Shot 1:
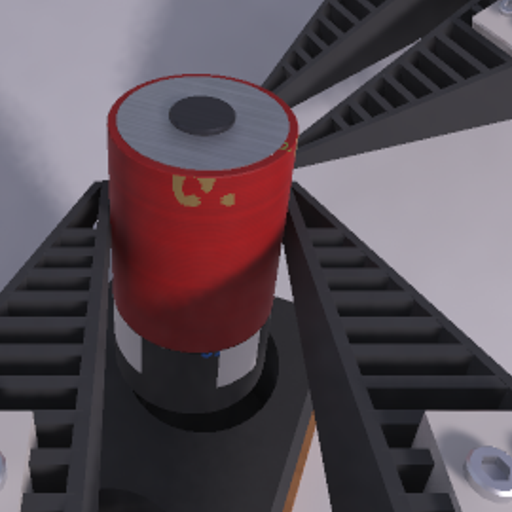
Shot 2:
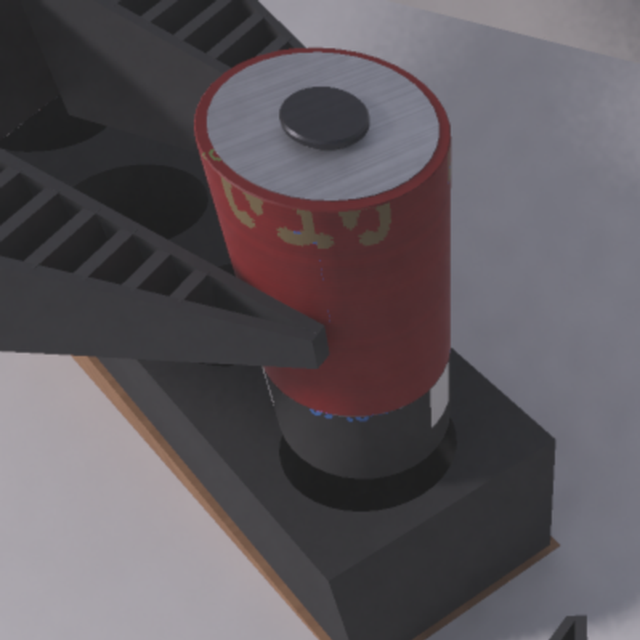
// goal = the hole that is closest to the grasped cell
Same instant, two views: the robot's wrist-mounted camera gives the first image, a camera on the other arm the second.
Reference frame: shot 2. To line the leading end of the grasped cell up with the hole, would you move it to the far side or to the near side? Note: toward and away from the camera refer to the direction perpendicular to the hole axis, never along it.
near side
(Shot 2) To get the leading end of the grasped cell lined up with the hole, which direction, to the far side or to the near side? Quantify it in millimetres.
near side, 2.9 mm
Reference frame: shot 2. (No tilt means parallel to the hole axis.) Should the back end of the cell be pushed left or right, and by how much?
Left, 3°
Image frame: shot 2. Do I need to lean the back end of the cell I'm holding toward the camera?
No.
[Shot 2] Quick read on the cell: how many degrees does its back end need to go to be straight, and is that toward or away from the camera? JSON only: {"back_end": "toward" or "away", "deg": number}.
{"back_end": "away", "deg": 7}
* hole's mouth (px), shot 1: (201, 358)
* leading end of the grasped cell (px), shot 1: (189, 349)
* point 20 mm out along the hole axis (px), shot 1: (200, 307)
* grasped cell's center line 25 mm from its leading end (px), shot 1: (193, 268)
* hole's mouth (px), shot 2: (369, 442)
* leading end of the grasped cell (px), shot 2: (365, 409)
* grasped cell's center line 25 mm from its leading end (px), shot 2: (352, 317)
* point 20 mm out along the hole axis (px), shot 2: (352, 367)
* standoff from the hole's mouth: 6.3 mm
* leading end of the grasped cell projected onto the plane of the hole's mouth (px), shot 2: (370, 431)
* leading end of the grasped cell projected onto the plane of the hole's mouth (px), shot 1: (190, 364)
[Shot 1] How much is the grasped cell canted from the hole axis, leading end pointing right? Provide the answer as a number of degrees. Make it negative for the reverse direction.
-4
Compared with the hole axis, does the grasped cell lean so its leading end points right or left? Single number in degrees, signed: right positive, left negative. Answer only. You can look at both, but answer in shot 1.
-4
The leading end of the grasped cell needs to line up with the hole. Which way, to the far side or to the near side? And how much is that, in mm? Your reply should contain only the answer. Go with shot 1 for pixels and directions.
far side, 1.4 mm
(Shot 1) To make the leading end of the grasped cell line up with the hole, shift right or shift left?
right
